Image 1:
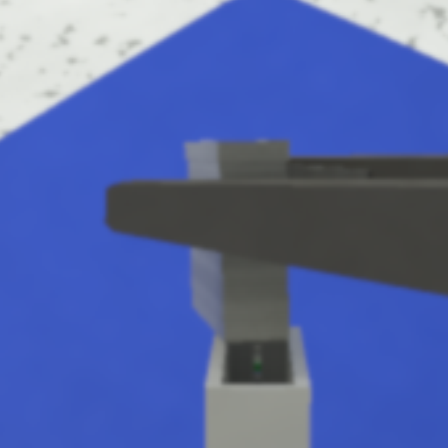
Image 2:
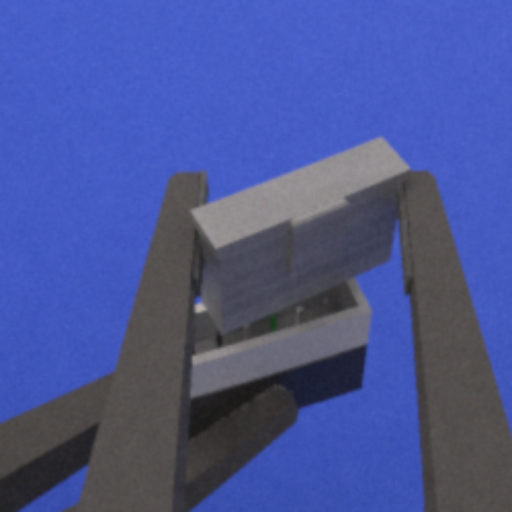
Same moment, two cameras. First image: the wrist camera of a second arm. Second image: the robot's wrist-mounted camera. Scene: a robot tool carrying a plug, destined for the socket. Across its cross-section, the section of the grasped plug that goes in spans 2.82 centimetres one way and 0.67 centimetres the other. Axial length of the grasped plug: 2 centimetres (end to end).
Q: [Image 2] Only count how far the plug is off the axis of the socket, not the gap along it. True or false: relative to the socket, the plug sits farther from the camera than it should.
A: True
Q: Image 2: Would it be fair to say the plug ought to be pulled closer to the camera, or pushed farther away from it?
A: pulled
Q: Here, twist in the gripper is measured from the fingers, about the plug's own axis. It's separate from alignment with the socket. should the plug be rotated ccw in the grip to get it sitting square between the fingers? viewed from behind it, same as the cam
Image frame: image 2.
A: no
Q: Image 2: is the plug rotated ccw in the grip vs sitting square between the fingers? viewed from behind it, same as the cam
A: yes
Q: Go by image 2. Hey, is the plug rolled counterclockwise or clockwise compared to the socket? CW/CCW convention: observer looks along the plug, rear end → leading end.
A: Counterclockwise
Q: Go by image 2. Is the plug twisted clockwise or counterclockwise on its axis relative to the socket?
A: Counterclockwise
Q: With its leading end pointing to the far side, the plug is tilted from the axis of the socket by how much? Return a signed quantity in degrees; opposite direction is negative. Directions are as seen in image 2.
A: -2
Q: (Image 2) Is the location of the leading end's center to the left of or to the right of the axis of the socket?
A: Right
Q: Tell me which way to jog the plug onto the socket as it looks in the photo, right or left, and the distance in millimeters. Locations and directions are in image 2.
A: Left, 6 millimeters
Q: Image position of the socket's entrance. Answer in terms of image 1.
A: (257, 353)
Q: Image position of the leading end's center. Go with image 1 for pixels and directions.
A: (236, 323)
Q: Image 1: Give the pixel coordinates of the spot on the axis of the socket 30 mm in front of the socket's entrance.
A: (257, 67)
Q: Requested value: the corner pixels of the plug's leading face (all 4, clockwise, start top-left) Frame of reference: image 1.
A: (192, 308), (247, 306), (290, 341), (223, 344)
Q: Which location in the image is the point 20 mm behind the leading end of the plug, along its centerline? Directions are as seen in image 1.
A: (232, 141)
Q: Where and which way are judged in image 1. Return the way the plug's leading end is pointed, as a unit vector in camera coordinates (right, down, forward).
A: [0.02, 1.00, 0.08]
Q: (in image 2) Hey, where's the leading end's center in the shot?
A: (297, 282)
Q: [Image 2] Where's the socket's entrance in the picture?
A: (259, 315)
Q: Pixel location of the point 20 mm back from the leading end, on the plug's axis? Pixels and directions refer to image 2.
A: (303, 190)
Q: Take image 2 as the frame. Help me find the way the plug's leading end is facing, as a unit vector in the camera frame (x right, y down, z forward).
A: [-0.05, 0.81, 0.59]
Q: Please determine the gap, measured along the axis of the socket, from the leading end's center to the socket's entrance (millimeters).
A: 2 mm
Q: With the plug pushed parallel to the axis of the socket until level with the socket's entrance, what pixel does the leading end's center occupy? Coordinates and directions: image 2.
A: (297, 290)
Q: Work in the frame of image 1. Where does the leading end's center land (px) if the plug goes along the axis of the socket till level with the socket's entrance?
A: (236, 341)
